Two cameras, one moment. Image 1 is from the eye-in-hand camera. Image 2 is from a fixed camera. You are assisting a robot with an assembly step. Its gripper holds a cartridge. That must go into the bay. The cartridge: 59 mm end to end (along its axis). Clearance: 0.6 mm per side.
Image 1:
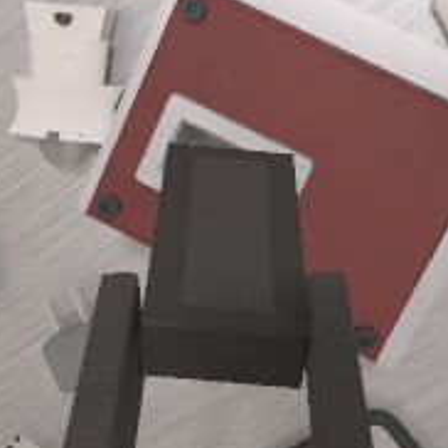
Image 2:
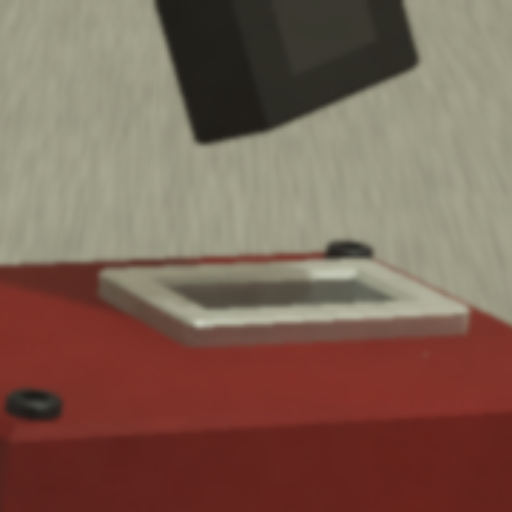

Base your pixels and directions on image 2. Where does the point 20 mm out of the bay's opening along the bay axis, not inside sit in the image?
(305, 129)
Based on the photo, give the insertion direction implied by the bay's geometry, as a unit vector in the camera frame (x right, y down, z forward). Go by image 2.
[-0.06, 0.92, 0.39]
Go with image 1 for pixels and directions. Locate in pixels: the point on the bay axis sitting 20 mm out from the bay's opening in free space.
(206, 184)
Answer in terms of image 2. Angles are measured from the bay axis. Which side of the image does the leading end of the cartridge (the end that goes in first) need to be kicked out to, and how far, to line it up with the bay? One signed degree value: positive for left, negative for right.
23°
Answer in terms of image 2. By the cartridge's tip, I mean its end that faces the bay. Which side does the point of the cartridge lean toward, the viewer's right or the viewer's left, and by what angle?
The viewer's right, 23°
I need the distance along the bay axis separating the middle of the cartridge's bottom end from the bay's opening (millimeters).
24.0 mm
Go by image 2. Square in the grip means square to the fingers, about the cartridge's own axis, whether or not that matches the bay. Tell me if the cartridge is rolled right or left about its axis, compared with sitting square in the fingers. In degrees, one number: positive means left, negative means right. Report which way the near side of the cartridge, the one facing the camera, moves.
+7
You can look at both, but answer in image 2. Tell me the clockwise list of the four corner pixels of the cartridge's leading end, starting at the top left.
(203, 145), (347, 83), (414, 69), (269, 131)
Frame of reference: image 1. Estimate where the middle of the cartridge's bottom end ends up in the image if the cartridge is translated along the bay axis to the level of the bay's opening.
(244, 156)
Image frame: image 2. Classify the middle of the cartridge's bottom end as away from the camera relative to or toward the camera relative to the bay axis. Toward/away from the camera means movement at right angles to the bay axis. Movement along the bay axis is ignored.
Toward
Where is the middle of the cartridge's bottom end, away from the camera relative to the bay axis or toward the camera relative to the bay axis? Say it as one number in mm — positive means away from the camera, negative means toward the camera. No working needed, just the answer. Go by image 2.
-6.9
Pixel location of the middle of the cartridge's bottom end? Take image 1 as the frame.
(228, 170)
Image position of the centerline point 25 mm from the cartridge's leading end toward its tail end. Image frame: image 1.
(226, 236)
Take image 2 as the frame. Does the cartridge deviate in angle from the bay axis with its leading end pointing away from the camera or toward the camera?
Toward
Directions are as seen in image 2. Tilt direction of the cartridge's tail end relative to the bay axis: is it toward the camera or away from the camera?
Away
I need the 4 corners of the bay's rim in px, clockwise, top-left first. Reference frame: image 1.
(182, 121), (285, 172), (262, 219), (161, 169)
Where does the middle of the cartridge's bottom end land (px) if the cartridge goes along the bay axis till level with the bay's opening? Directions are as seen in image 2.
(283, 302)
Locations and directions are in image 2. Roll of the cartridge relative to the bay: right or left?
Right
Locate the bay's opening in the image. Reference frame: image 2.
(284, 288)
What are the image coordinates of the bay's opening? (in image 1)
(222, 170)
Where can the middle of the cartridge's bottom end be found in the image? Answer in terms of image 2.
(309, 107)
